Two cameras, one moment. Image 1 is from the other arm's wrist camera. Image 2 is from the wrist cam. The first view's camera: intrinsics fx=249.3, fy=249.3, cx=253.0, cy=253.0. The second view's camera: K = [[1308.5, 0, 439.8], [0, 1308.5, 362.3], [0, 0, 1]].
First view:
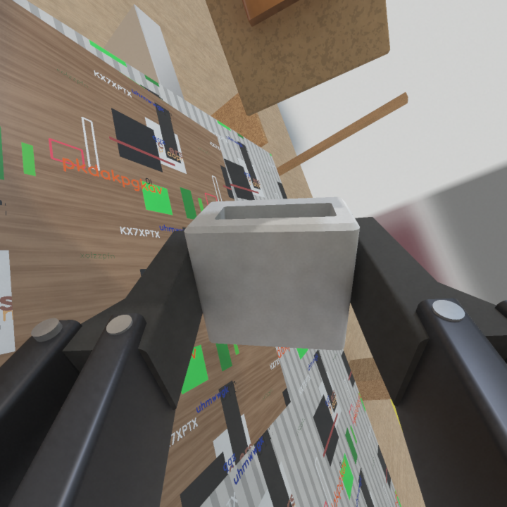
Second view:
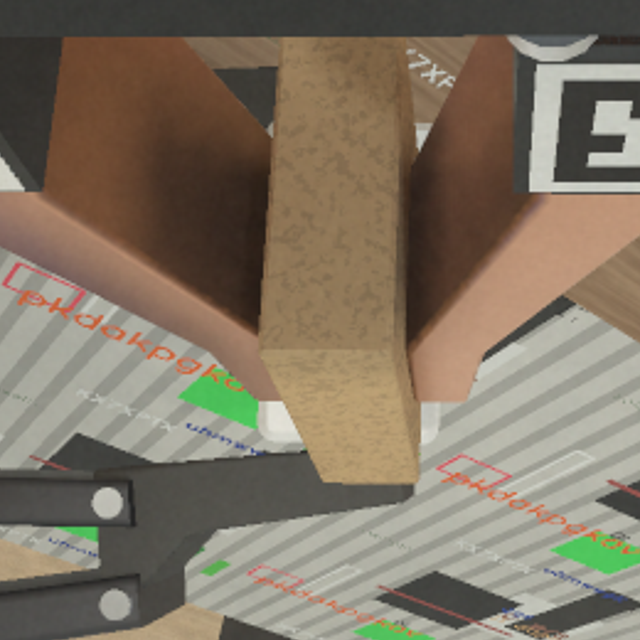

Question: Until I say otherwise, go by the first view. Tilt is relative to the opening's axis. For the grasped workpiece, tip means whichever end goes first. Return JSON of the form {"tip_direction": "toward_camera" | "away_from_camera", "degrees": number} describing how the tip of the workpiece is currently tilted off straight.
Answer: {"tip_direction": "away_from_camera", "degrees": 4.6}

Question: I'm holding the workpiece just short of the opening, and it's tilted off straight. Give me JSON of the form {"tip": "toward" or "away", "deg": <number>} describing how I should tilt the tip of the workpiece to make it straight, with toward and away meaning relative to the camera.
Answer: {"tip": "toward", "deg": 4.6}

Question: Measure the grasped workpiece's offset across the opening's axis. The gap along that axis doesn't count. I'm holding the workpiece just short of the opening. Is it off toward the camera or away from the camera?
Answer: It's off away from the camera.

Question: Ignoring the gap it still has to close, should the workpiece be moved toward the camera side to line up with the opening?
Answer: Yes

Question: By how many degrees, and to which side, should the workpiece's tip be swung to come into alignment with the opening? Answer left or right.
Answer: 16.5 degrees, left

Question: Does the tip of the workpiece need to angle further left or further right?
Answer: Further left

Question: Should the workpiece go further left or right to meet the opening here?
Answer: left
